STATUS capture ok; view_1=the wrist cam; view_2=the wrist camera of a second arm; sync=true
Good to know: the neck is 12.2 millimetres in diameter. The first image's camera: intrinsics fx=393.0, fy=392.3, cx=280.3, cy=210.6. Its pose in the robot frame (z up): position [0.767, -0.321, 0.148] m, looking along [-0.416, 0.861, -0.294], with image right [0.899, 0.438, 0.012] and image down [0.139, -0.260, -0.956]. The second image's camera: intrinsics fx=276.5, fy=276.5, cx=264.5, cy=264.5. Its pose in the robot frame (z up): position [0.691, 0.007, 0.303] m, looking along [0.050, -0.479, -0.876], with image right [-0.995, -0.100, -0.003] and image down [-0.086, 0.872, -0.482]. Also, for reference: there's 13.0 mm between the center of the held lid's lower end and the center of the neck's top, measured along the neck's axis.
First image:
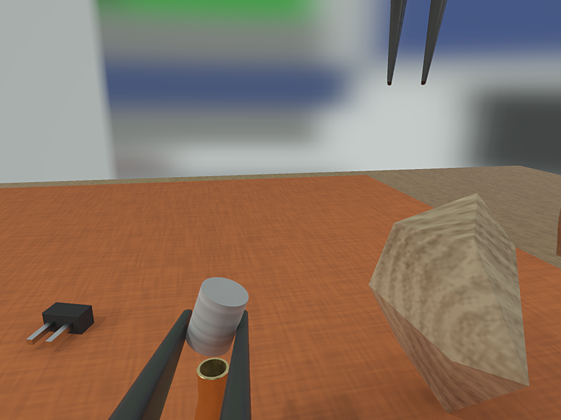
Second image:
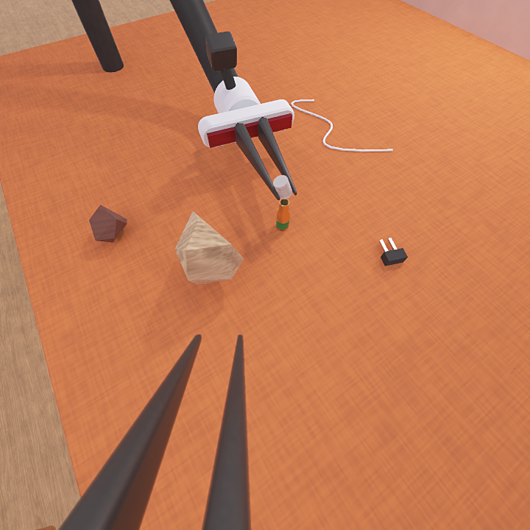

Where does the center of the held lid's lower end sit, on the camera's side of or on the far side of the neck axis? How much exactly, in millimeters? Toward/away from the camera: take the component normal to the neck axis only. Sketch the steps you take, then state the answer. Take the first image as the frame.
The first image: leading end at x=208, y=340, neck at x=213, y=367
The second image: leading end at x=285, y=193, neck at x=284, y=202
Let g be the gap along the axis, d the offset away from the first image's camera, and s the offset to the right in the first image
s ≈ -1.2 mm
In the first image it looks 9.5 mm out along the axis: 0.78 g + 0.62 d = 9.5
In the second image it looks 10.0 mm out along the axis: 0.67 g - 0.59 d - 0.45 s = 10.0
Solving: g = 13.1 mm, d = -1.2 mm
Answer: camera's side, 1.2 mm
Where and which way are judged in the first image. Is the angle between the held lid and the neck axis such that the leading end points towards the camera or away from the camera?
away
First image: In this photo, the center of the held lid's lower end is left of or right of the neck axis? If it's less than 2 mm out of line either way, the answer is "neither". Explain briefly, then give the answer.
Leading end at x=208, y=340, neck at x=213, y=367
Gap along the axis ≈ 13.0 mm
Pushed straight on, it lands at x=209, y=370
Its miss has a component of 3.4 px left
Scale that way ≈ 2.74 px/mm
Offset = 3.4 / 2.74 = 1.2 mm
Answer: neither
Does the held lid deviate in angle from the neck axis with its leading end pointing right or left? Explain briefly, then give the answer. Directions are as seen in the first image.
Leading end at x=208, y=340
20 mm back along its center line: x=224, y=294
If it were straight, that would be at x=205, y=290
The difference has a component of 17.8 px right
At about 2.94 px/mm, that's 17.8 / 2.94 = 6.1 mm
Its upper end leans asin(6.1 / 20) = 18° that way, so its leading end points left
Answer: left
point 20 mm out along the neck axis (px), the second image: x=285, y=190
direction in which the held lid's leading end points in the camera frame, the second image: [0.31, 0.39, 0.86]
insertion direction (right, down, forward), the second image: [0.00, 0.48, 0.88]
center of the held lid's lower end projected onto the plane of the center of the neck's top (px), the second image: x=284, y=201
